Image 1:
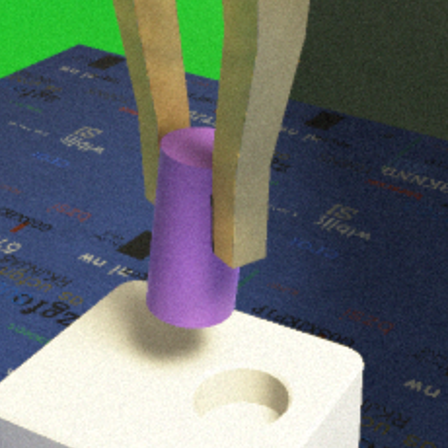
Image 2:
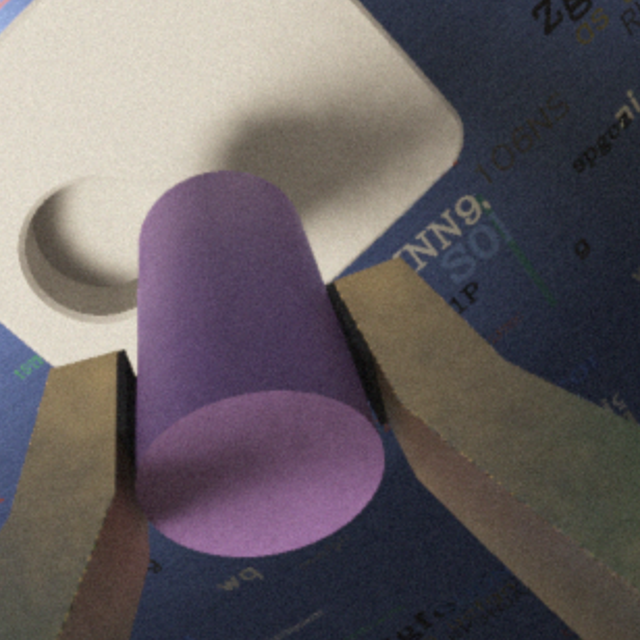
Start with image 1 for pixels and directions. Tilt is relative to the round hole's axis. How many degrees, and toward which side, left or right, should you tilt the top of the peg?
7 degrees, left
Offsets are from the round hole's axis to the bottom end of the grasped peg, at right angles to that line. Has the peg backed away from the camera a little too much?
Yes
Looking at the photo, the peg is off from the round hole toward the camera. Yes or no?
No
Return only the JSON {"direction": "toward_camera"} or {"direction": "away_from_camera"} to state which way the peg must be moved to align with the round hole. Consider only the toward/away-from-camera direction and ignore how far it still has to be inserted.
{"direction": "toward_camera"}
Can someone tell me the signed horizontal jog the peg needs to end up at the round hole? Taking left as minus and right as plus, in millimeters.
+15 mm
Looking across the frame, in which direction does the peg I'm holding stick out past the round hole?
To the left.
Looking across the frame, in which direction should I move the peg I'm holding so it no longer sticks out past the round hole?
To the right.
